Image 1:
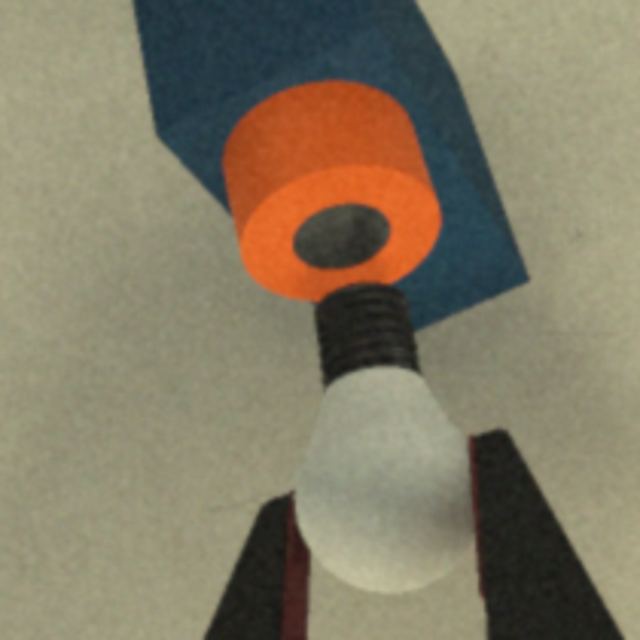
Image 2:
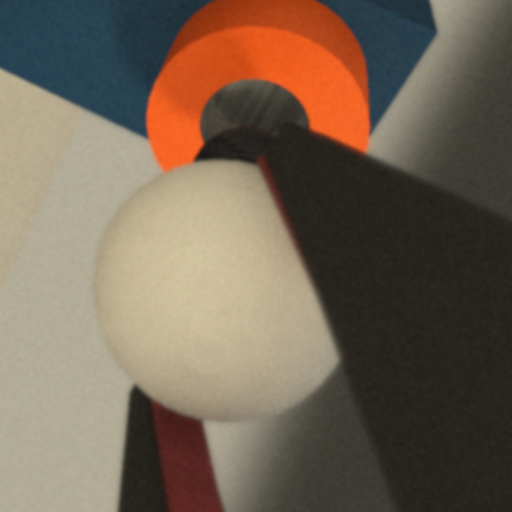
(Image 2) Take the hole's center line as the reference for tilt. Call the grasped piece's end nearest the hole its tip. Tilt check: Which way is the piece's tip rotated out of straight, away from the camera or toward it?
The tip is rotated 6.6° away from the camera.
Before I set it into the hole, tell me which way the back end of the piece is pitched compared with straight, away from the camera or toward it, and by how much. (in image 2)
Toward the camera by 6.6°
